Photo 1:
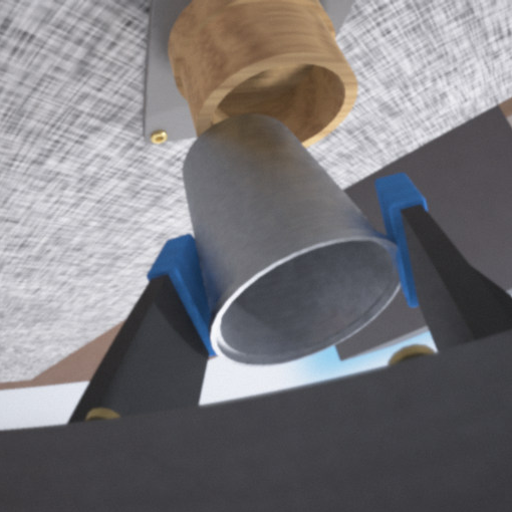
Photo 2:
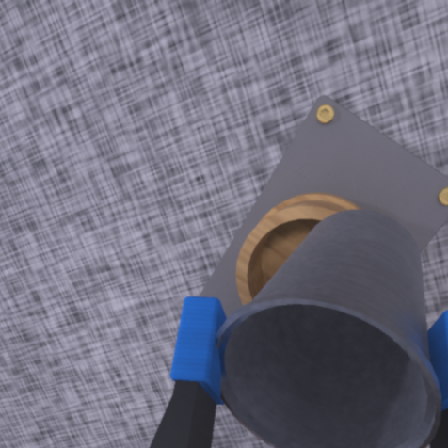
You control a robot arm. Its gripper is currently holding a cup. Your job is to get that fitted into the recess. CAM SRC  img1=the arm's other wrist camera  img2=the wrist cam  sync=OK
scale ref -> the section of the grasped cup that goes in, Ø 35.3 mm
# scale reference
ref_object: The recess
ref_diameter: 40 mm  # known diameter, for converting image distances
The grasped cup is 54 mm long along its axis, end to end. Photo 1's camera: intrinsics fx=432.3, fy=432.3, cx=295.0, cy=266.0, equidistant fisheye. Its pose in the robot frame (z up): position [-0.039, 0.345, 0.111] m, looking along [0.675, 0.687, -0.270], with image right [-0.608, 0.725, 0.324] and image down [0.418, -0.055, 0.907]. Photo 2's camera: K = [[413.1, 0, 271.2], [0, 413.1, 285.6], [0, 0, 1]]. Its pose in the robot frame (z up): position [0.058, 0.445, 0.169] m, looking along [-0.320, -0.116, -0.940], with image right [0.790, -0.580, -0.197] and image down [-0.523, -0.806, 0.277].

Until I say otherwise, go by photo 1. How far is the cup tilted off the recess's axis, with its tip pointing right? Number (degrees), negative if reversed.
-6
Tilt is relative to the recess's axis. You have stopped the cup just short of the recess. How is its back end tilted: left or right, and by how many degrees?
Right, 6°
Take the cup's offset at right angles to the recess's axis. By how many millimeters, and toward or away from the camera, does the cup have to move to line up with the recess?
9.4 mm toward the camera.
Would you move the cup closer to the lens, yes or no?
Yes
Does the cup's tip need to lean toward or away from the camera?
It needs to lean toward the camera.
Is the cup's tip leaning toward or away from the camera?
It's leaning away from the camera.
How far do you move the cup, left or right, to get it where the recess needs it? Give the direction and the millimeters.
15.5 mm right
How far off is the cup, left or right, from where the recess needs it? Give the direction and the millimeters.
15.5 mm left
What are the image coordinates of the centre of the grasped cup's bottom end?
(240, 165)
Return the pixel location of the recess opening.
(279, 114)
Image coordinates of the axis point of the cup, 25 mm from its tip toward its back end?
(269, 222)
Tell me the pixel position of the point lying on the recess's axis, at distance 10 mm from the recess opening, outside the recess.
(290, 141)
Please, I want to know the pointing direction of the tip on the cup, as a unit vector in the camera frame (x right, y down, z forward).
[-0.38, -0.74, 0.55]
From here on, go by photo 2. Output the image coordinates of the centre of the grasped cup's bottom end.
(359, 264)
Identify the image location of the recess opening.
(306, 280)
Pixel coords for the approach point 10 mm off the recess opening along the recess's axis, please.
(302, 288)
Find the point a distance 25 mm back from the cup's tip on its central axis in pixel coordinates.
(343, 312)
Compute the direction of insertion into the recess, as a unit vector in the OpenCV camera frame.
[0.20, -0.28, 0.94]
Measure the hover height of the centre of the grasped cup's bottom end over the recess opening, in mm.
5.9
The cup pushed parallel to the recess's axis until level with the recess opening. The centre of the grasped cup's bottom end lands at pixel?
(359, 259)
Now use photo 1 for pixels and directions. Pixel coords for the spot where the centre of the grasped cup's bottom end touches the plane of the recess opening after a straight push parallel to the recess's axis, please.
(235, 149)
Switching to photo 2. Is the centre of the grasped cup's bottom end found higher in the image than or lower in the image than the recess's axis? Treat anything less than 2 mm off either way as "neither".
higher
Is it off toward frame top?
Yes
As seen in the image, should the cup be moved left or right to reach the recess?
Left
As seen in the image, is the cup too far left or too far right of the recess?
Too far right
